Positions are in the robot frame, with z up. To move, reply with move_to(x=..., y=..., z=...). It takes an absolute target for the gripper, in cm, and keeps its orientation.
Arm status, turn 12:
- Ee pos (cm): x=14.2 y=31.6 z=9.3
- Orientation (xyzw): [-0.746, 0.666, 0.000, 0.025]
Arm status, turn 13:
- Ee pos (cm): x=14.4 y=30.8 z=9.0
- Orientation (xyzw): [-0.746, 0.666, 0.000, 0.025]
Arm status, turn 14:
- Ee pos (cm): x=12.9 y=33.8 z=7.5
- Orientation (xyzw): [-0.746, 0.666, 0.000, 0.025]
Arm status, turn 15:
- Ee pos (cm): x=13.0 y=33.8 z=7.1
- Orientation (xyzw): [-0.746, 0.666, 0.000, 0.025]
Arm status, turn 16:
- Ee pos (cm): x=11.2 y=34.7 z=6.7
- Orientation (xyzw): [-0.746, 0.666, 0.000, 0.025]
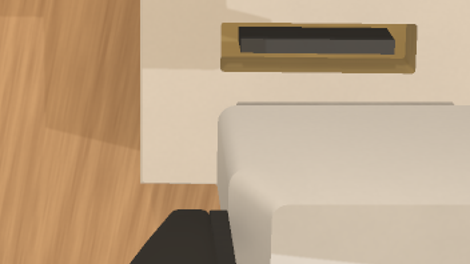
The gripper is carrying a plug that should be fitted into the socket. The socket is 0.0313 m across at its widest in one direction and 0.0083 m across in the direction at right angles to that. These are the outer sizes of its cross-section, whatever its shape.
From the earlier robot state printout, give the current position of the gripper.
x=11.2 y=34.7 z=6.7
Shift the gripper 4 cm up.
move_to(x=11.2, y=34.7, z=10.7)
